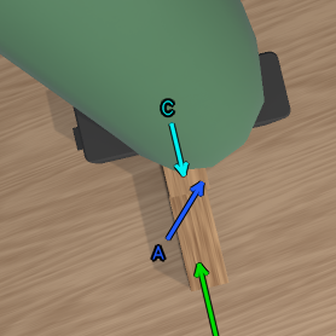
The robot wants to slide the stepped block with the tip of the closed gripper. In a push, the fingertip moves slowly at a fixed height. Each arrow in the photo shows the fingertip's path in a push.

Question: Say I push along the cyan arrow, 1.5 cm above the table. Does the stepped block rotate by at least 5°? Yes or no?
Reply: No
